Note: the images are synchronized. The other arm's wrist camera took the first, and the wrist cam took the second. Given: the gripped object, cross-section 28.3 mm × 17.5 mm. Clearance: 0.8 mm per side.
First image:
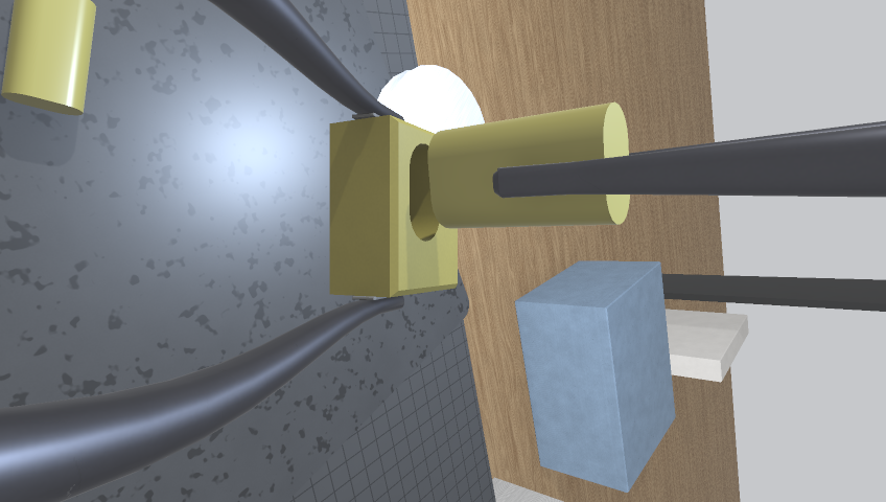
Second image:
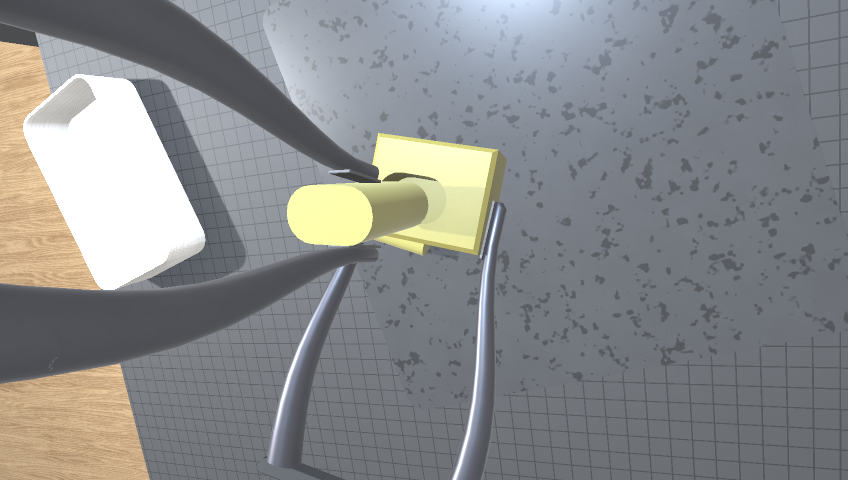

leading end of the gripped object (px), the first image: [448, 179]
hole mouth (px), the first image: [425, 192]
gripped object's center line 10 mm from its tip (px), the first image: [476, 177]
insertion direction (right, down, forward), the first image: [-0.88, 0.00, 0.47]
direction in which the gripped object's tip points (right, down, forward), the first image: [-0.80, -0.01, 0.60]
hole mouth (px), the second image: [410, 197]
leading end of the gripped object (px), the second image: [393, 204]
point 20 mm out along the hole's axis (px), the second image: [392, 192]
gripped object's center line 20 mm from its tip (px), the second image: [371, 208]
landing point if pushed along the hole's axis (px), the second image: [402, 206]
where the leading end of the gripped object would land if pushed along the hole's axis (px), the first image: [418, 181]

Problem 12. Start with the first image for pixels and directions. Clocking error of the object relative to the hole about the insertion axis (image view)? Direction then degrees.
CCW 8 deg

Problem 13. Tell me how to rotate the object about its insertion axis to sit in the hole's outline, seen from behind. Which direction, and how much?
Clockwise, 8 degrees

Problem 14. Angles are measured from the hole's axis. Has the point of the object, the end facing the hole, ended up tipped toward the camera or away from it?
Away from it

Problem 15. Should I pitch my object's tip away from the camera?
No.

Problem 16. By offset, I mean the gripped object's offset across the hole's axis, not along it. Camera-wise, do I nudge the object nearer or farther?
farther

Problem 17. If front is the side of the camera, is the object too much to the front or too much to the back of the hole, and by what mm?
Too much to the front, 3.6 mm.

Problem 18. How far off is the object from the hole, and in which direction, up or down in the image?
3.3 mm up

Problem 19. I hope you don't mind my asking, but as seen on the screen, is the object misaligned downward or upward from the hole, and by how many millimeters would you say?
Upward, 3.3 mm

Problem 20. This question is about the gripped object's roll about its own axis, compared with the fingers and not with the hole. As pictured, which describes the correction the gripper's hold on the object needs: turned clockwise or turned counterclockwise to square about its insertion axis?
It needs to be turned counterclockwise.

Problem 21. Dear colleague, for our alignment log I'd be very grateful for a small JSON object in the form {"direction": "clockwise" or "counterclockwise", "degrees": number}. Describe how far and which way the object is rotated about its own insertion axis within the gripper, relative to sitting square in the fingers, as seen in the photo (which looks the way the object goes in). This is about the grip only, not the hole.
{"direction": "clockwise", "degrees": 3}

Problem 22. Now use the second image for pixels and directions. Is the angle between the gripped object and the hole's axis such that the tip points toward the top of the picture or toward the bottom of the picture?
up
